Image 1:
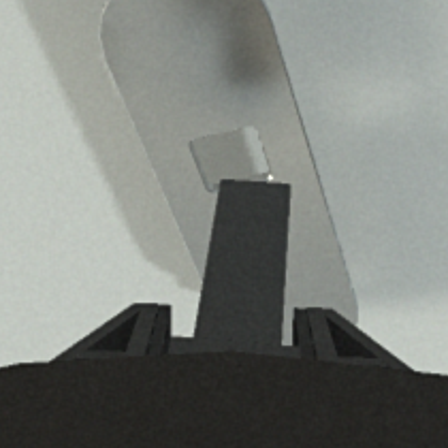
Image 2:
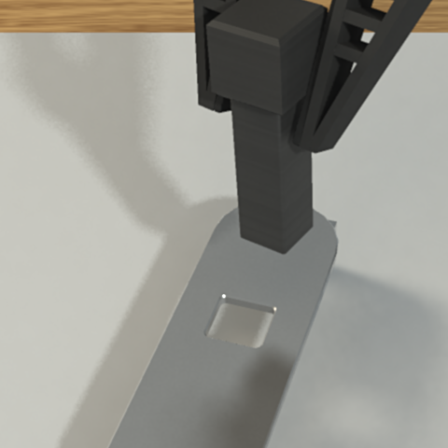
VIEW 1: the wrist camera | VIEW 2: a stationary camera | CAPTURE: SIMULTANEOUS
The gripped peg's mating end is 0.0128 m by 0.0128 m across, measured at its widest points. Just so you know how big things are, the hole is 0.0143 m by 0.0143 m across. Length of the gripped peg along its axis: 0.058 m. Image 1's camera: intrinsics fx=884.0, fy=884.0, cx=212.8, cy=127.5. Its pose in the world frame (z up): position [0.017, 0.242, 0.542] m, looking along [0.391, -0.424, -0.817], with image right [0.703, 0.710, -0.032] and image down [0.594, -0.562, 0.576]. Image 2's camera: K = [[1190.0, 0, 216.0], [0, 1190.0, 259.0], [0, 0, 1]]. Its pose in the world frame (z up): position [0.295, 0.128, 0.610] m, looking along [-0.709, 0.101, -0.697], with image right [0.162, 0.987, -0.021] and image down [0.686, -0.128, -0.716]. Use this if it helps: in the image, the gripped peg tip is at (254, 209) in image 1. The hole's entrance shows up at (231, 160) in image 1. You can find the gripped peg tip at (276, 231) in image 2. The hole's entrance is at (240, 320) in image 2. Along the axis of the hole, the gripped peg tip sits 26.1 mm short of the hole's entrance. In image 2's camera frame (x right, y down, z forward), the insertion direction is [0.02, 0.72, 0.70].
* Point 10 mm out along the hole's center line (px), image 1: (230, 190)
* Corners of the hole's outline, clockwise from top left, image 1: (188, 141), (254, 126), (272, 178), (208, 192)
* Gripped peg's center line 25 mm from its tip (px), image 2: (272, 143)
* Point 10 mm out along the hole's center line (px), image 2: (240, 292)
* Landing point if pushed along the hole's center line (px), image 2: (275, 307)
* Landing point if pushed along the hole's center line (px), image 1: (253, 127)

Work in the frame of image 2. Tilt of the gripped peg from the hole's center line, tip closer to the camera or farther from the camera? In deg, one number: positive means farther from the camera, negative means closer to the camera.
-3.9

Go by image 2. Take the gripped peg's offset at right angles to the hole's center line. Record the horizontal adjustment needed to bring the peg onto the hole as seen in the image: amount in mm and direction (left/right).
8.7 mm left

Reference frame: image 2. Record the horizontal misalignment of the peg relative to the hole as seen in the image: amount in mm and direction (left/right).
8.7 mm right

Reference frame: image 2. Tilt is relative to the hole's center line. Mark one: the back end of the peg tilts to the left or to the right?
left

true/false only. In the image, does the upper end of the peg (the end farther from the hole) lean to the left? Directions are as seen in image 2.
true

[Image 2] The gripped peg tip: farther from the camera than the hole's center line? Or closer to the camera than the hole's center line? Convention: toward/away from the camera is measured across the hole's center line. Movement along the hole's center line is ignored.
Farther

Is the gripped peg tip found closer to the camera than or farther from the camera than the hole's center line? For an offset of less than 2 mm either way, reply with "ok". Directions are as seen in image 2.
Farther

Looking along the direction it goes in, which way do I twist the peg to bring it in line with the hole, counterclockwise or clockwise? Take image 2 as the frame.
Twist it 17.2° counterclockwise.

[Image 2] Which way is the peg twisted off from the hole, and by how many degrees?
Clockwise, 17.2°

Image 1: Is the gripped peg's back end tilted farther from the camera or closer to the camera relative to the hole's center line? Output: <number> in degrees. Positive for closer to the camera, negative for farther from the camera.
+1.8

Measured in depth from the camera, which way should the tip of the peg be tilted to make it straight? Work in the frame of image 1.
Toward the camera
